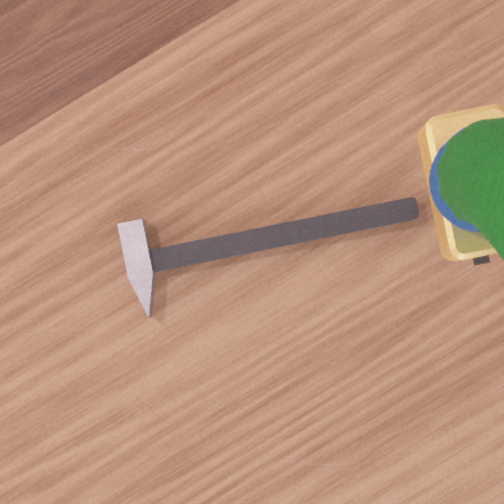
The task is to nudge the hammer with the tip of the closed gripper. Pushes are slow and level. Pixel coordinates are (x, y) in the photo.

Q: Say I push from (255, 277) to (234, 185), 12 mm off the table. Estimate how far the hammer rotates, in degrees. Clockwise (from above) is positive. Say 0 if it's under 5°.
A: -41
